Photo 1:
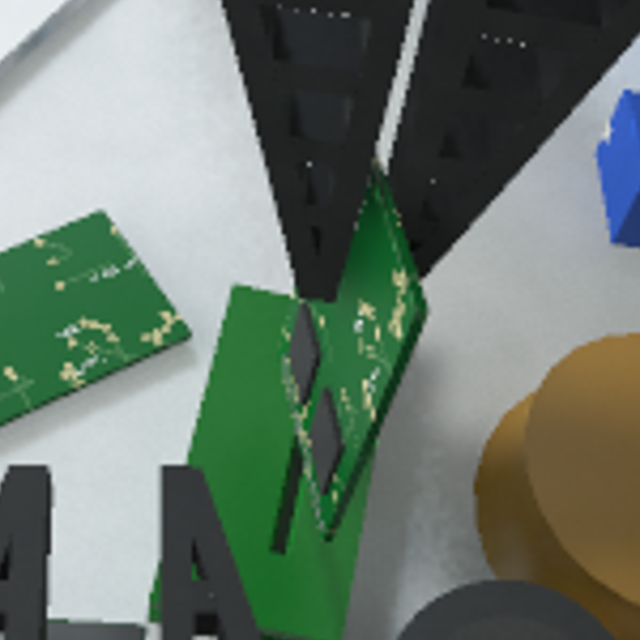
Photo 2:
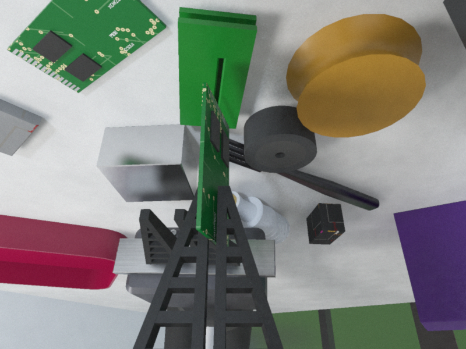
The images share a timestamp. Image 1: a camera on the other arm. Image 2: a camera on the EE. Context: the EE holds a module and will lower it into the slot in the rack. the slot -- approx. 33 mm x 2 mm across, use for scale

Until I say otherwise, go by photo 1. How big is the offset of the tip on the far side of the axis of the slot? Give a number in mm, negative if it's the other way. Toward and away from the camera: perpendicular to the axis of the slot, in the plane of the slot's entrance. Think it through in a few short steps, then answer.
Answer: Photo 1: tip at (304, 444), slot at (299, 459)
Photo 2: tip at (217, 106), slot at (218, 87)
Let g be the gap along the axis, d the offset away from photo 1's camera, and s the offset to the right in photo 1
s ≈ 0.1 mm
In photo 1 it looks 2.5 mm out along the axis: 0.5 g + 0.86 d = 2.5
In photo 2 it looks 8.0 mm out along the axis: 0.73 g - 0.68 d + 0.09 s = 8.0
Solving: g = 8.9 mm, d = -2.2 mm
Answer: -2.2

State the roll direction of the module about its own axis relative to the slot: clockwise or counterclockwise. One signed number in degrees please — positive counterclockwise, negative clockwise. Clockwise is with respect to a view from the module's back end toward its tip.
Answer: 23

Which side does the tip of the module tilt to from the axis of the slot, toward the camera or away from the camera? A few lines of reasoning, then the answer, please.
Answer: If it were straight, the module would be seen about 31° from end-on
It's seen about 28° from end-on
Its back end leans 31 - 28 = 3° toward the camera, so its tip points away from the camera
Answer: away

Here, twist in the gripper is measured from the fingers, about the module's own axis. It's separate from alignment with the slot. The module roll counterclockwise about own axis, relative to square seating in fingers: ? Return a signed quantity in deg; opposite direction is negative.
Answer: 16
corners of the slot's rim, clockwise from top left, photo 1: (310, 374), (322, 377), (286, 553), (273, 550)
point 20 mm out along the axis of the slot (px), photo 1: (318, 393)
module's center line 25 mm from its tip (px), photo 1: (330, 359)
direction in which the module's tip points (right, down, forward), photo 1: [-0.04, 0.47, 0.88]
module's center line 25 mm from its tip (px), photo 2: (216, 155)
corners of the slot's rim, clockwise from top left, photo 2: (219, 59), (224, 59), (217, 111), (213, 111)
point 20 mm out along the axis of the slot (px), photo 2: (217, 123)
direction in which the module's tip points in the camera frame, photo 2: [0.00, -0.89, 0.45]
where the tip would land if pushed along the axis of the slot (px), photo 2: (217, 91)
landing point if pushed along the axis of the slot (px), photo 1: (296, 471)
